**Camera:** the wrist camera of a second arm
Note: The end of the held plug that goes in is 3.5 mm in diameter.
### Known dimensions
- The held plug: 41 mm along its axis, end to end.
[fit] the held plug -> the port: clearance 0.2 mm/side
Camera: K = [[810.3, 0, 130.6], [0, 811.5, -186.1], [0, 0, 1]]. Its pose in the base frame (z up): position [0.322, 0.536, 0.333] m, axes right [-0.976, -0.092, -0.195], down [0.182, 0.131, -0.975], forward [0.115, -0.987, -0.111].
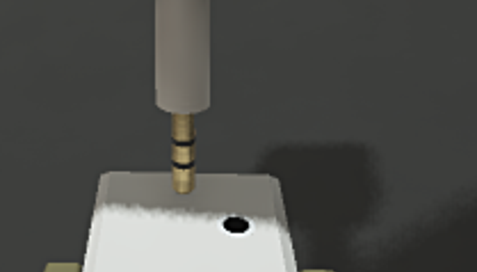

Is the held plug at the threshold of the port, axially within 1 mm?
Yes
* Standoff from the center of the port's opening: 0.5 mm
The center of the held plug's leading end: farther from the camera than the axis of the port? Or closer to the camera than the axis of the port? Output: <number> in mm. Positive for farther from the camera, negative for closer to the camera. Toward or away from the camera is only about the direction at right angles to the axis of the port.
7.4
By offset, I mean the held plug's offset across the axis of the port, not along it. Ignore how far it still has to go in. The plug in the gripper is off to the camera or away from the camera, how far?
Away from the camera, 7.4 mm.
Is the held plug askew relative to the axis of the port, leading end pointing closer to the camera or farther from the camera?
Closer
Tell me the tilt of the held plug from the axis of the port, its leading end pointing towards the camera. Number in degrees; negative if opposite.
3
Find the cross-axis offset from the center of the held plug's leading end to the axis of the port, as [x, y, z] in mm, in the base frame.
[-7.7, 7.4, -1.3]
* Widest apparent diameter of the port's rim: 28 px
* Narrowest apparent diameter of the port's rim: 17 px
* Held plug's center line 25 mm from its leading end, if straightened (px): (182, 34)
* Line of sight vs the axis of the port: 56 degrees
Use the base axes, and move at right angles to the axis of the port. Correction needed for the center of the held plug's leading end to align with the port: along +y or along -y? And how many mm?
+y, 7.4 mm
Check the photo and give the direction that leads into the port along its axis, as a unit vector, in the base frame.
[0.18, 0.01, -0.98]
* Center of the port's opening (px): (236, 225)
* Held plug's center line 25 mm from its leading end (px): (182, 31)
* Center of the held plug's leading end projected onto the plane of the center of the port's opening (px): (183, 193)
